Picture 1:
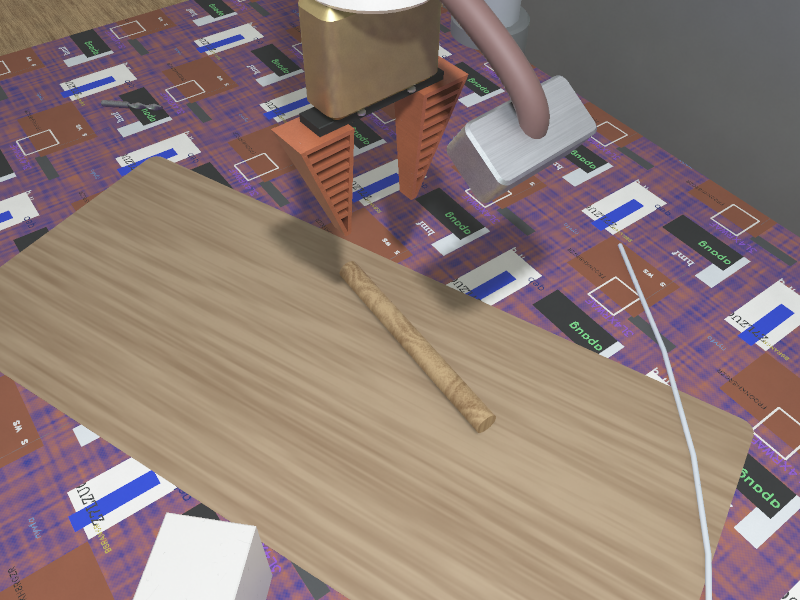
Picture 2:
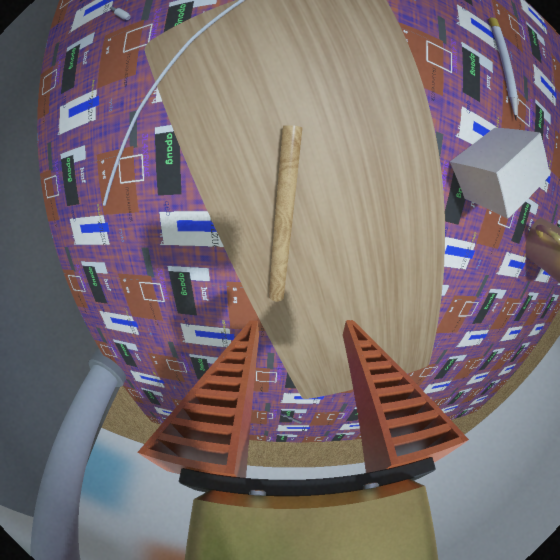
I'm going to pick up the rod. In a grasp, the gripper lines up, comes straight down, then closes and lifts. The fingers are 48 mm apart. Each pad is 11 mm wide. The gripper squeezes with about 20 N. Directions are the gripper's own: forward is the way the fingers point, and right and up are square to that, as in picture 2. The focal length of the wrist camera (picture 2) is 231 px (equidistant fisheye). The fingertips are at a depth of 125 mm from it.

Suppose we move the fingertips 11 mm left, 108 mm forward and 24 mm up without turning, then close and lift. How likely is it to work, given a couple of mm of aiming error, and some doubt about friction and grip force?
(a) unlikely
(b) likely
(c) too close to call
a

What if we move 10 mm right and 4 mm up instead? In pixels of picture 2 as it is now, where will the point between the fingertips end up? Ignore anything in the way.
(320, 322)

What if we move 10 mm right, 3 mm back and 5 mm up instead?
(322, 325)

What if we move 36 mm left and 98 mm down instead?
(252, 408)

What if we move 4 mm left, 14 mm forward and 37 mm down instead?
(292, 353)

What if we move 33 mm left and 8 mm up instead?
(239, 316)

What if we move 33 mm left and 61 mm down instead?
(251, 386)

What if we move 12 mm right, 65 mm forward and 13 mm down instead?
(310, 285)

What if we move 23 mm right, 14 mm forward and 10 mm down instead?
(336, 324)
